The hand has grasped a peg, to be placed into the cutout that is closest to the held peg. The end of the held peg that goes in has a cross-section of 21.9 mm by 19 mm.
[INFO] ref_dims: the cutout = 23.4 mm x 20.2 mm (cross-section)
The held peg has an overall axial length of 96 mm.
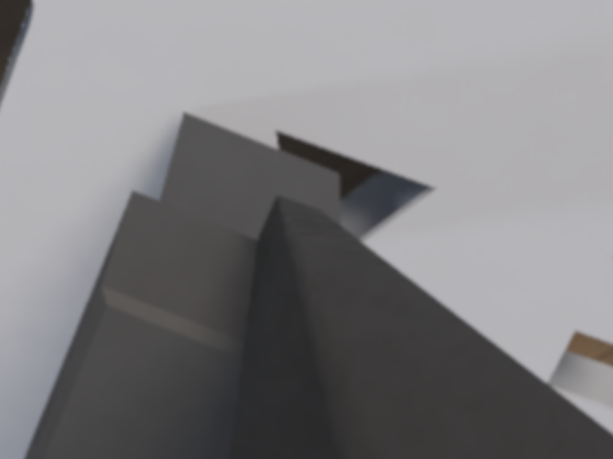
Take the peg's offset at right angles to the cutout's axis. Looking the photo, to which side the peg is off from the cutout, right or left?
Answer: Left

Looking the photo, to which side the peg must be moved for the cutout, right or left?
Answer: Right

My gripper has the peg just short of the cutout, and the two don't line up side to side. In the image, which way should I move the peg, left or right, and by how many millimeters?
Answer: Right, 11.3 mm

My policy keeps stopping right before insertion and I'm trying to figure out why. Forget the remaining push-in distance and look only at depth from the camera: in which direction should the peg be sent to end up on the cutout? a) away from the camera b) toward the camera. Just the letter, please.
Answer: a

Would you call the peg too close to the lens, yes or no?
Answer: Yes

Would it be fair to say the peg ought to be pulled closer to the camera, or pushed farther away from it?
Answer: pushed

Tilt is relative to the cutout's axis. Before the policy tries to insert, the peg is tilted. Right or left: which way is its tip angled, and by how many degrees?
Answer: Right, 5 degrees

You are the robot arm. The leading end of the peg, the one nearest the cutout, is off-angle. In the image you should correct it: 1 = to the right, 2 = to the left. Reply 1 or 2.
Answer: 2

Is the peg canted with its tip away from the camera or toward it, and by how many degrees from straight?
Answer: Tip away from the camera, 5°
